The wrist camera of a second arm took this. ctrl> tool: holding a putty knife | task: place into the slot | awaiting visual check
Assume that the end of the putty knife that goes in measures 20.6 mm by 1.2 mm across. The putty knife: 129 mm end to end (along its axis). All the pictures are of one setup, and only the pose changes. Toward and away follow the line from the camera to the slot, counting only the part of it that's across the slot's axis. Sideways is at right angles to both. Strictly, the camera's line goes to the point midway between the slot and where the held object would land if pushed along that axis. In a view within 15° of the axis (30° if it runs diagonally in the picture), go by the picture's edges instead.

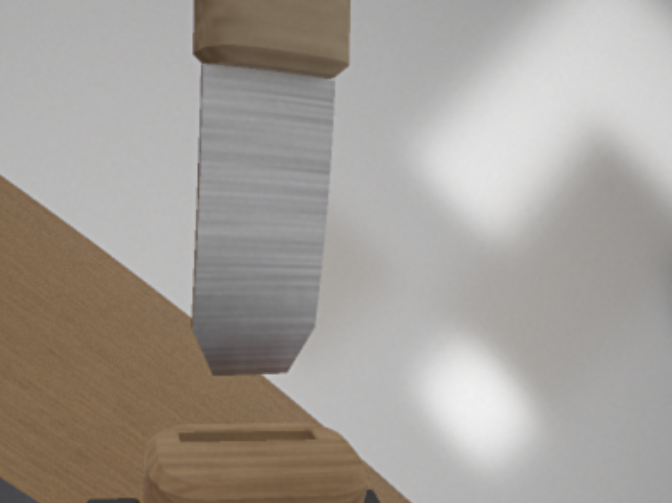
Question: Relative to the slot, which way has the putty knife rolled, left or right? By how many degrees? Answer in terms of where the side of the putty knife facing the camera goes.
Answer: 6 deg right

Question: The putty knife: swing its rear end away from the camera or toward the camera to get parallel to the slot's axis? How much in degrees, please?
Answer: 0 deg

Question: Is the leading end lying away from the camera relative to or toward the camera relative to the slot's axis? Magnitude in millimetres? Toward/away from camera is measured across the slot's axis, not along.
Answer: 3.1 mm away
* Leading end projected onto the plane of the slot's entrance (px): x=244, y=425

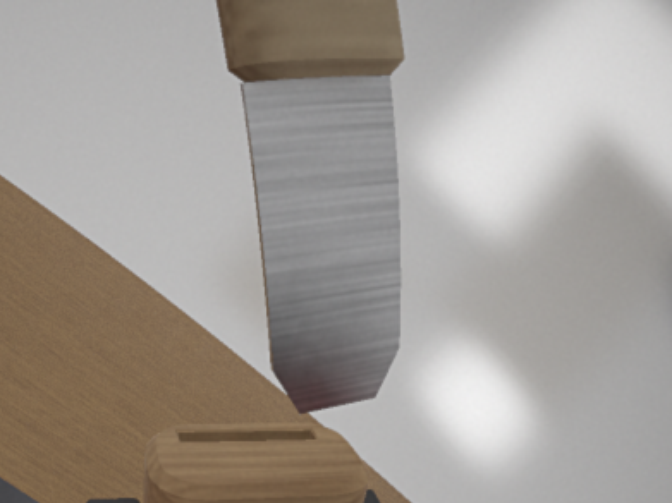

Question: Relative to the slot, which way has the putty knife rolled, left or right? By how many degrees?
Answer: 3 deg right

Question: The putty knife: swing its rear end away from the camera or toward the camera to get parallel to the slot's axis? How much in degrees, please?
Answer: 7 deg away

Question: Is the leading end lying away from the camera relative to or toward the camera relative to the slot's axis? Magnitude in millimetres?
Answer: 2.0 mm toward
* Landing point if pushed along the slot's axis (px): x=328, y=453

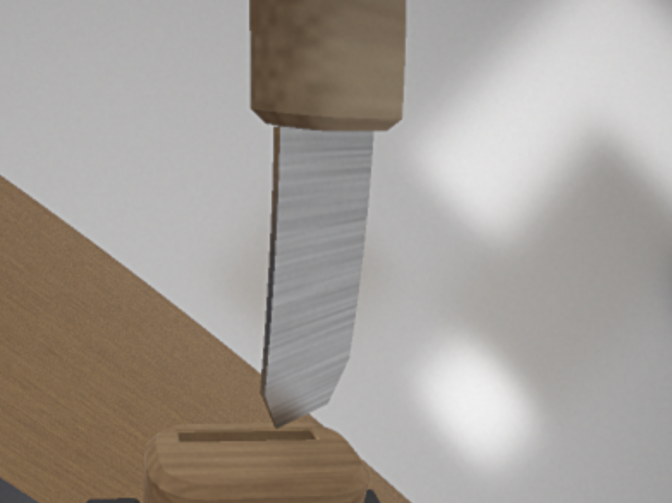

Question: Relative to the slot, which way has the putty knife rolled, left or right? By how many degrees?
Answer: 29 deg right

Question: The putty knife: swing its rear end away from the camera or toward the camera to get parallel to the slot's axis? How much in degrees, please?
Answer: 8 deg away

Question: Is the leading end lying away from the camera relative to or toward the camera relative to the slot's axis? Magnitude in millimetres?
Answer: 5.8 mm away
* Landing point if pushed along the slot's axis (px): x=300, y=426

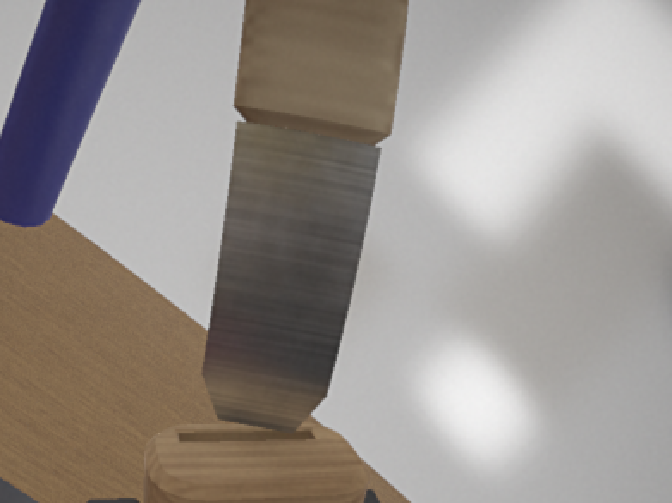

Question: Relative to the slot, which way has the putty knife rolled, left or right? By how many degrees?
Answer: 15 deg left

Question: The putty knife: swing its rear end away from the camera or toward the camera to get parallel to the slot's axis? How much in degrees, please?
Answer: 3 deg away

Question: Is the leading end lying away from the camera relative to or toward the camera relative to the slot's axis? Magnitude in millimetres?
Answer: 2.2 mm away
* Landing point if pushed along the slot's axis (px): x=255, y=429

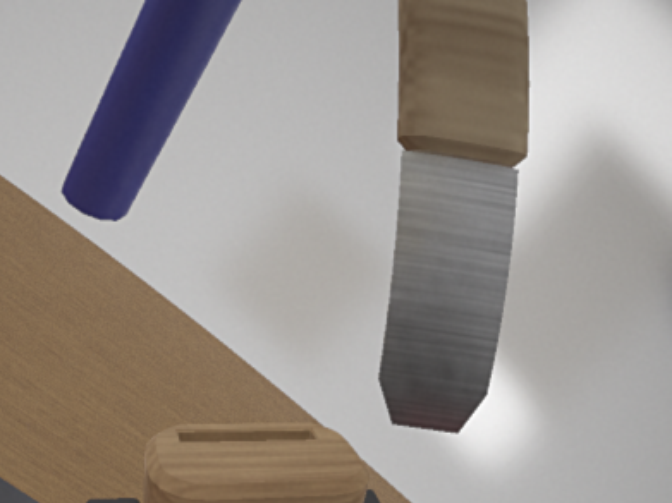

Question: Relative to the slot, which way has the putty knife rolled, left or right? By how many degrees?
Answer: 22 deg left

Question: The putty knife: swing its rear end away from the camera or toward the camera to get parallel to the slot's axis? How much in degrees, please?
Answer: 4 deg toward

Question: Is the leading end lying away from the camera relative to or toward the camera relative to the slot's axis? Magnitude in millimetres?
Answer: 14.9 mm away
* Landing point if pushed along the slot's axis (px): x=424, y=431

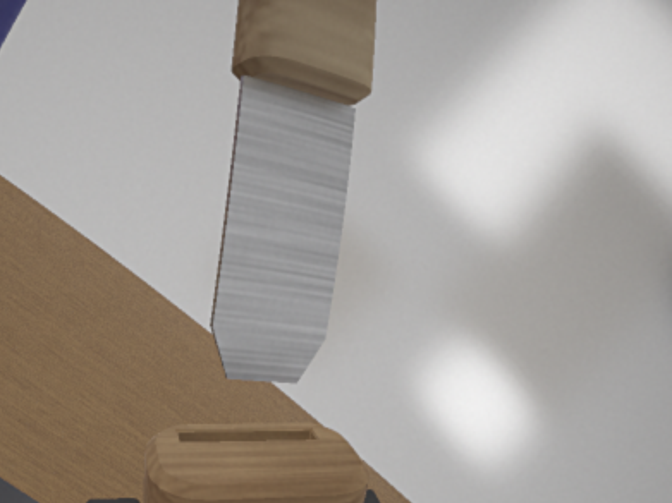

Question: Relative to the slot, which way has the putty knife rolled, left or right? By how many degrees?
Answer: 10 deg right

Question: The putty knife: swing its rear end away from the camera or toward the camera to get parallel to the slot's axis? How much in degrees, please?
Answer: 11 deg toward

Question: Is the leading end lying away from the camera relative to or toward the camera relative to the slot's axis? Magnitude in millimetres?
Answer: 2.9 mm away
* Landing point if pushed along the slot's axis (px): x=256, y=427

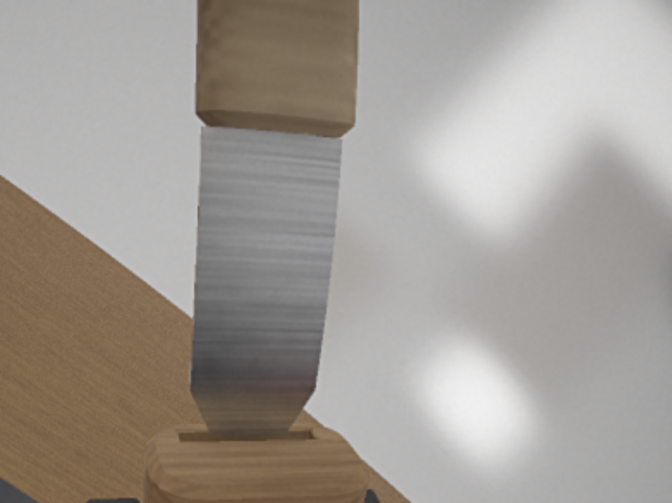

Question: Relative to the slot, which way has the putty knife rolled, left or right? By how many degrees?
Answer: 0 deg

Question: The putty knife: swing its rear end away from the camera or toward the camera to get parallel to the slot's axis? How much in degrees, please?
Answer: 0 deg

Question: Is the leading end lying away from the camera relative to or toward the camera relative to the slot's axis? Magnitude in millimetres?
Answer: 0.0 mm
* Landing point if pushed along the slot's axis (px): x=248, y=434

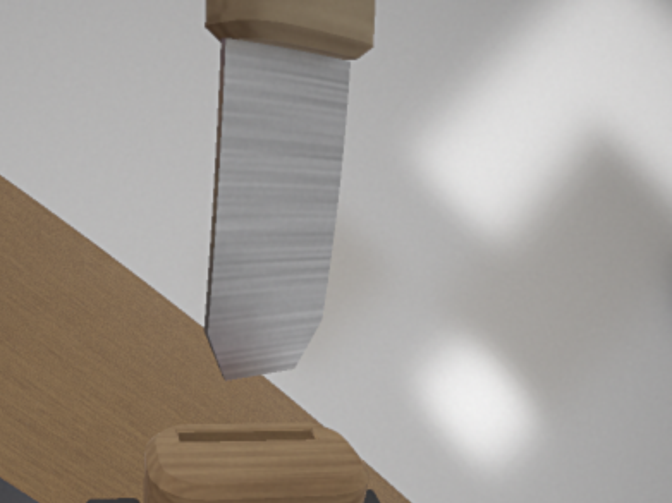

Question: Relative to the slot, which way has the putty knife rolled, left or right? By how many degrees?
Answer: 20 deg right

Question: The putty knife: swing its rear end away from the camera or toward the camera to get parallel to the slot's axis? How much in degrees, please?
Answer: 4 deg away

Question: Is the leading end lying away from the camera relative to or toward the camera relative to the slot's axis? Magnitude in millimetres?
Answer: 2.0 mm toward
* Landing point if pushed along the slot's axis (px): x=252, y=440
